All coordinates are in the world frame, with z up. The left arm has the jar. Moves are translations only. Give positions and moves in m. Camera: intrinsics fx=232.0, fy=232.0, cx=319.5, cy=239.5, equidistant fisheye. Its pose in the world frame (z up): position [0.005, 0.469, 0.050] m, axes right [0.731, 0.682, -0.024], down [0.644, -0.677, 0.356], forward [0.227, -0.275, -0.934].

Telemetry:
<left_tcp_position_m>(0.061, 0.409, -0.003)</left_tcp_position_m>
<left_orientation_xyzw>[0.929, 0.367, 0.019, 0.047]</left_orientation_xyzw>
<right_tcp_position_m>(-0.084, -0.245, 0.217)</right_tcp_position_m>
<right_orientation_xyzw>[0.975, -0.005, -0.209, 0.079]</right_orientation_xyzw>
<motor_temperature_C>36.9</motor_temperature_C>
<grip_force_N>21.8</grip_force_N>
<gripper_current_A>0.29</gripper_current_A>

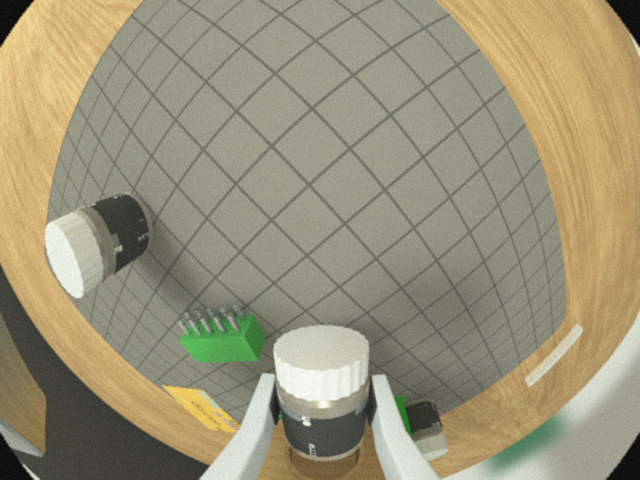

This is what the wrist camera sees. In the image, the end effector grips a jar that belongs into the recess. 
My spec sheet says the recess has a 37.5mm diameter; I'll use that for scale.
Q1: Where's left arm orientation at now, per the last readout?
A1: [0.929, 0.367, 0.019, 0.047]
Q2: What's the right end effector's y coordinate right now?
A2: -0.245
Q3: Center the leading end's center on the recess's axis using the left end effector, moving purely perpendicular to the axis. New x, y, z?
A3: (0.061, 0.409, -0.004)
